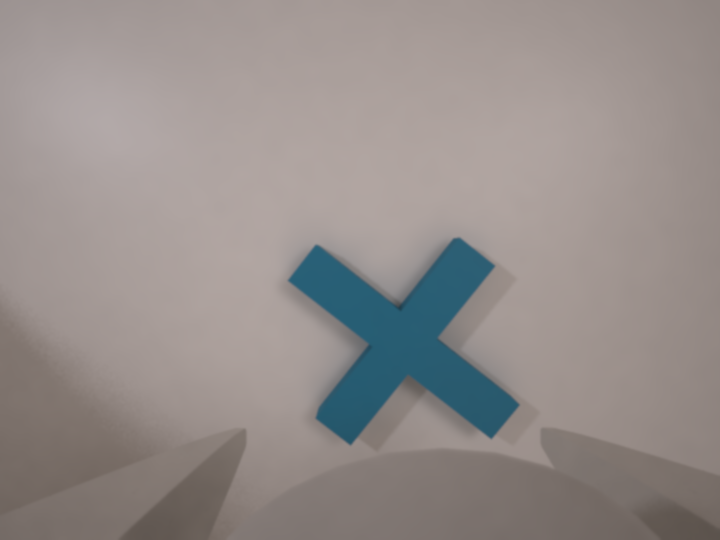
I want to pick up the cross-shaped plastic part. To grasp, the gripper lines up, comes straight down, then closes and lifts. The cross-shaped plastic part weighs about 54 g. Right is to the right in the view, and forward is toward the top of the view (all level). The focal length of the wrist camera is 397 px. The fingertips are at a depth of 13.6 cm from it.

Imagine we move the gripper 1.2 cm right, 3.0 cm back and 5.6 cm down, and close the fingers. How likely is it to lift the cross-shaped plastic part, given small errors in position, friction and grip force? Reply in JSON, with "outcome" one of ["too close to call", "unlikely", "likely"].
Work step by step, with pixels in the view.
Open fingertips: (304, 442) and (511, 442)
Their height above the table: 1.0 cm
Way in: clear.
The fingers overlap it by 0.3 cm from their tips.
They only catch its edge, so the first finger pushes it aside.
Answer: {"outcome": "unlikely"}

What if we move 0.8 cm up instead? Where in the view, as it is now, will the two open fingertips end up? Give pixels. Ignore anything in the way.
(239, 448) and (551, 447)

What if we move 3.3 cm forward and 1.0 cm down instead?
(253, 334) and (530, 333)

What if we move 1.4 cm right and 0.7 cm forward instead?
(286, 416) and (581, 415)
